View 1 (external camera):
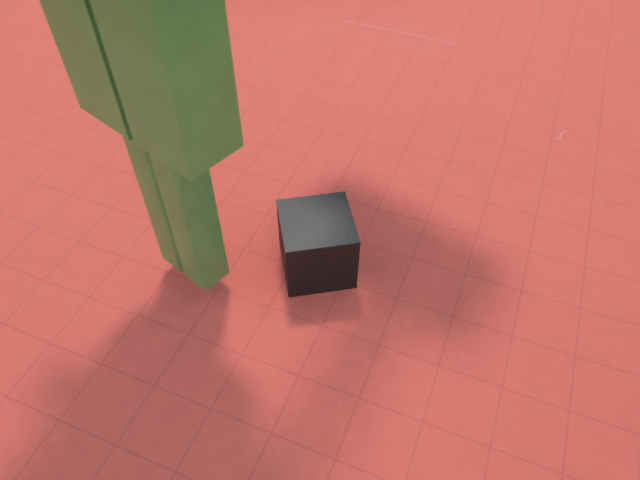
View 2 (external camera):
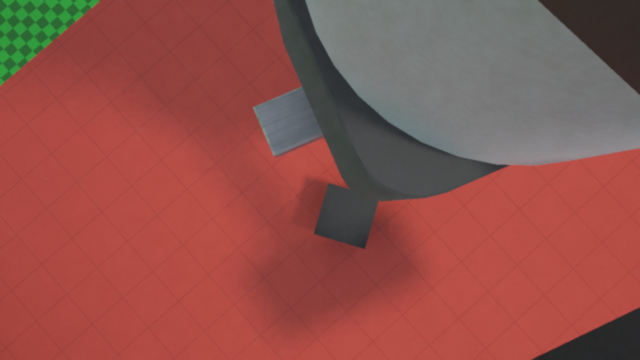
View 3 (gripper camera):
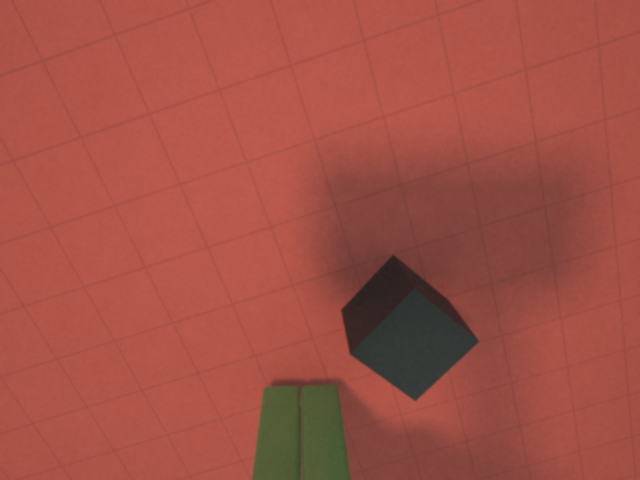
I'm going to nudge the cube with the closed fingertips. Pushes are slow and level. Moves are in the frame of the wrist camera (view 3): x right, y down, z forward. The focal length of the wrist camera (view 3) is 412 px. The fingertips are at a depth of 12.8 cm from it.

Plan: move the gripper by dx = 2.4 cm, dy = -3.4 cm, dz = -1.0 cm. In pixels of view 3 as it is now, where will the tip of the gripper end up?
[383, 296]

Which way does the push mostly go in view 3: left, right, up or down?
up

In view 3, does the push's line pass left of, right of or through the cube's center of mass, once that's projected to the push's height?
Left of it

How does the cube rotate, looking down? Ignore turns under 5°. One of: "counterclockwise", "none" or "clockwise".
clockwise
